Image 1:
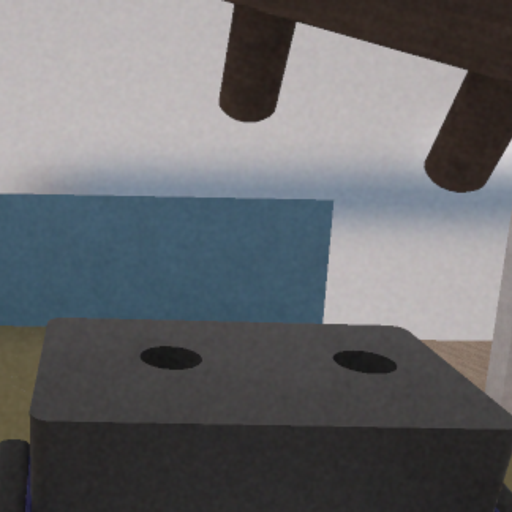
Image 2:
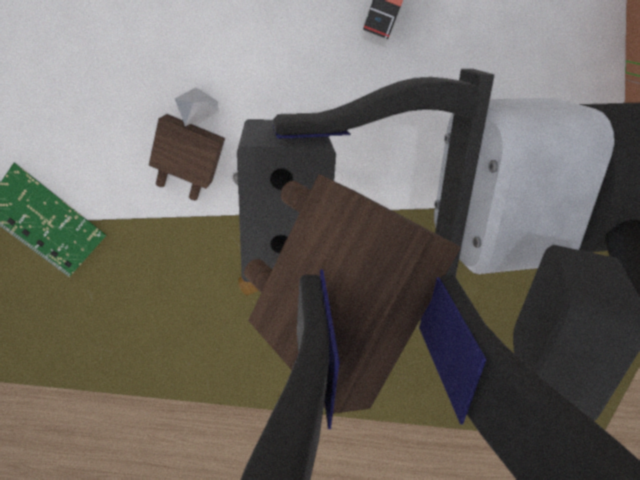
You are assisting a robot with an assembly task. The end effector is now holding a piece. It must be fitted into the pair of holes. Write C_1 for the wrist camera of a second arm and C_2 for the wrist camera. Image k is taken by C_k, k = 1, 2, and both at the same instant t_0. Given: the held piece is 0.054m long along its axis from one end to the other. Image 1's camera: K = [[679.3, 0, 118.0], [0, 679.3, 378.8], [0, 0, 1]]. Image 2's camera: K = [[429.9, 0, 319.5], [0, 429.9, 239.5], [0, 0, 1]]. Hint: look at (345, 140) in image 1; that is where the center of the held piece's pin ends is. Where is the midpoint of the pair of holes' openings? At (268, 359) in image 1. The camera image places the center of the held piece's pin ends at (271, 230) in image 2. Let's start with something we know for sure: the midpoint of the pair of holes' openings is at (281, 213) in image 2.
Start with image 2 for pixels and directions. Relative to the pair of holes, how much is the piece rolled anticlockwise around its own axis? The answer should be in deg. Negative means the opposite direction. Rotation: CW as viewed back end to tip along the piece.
-29

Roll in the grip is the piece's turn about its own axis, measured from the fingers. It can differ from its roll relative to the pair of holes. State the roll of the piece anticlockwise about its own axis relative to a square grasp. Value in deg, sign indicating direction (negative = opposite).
-29

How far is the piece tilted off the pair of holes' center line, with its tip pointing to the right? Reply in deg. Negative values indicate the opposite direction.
-31

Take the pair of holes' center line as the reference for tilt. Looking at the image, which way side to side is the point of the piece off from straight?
Left

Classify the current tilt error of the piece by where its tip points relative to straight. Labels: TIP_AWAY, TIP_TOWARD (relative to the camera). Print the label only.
TIP_TOWARD

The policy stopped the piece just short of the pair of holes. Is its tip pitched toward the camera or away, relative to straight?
Its tip is pitched toward the camera.

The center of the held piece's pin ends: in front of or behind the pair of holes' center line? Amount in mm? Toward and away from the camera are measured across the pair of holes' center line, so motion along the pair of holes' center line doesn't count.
in front, 7.0 mm

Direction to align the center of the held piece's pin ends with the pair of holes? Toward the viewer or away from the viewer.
away
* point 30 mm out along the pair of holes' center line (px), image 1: (299, 125)
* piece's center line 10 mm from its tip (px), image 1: (372, 64)
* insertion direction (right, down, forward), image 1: [-0.04, 0.91, 0.41]
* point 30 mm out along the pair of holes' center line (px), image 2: (282, 253)
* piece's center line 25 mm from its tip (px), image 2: (319, 268)
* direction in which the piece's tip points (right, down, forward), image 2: [-0.60, -0.42, 0.68]
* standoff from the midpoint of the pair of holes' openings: 28.2 mm
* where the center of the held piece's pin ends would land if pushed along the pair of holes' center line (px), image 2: (272, 195)
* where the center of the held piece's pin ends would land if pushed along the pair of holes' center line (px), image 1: (311, 351)

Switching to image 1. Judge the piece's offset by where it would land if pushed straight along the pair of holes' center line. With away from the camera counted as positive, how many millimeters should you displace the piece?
-5.4 mm

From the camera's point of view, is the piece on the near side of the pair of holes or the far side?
The far side.

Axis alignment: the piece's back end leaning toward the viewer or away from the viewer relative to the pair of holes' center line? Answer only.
toward

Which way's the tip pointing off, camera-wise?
Away from the camera.
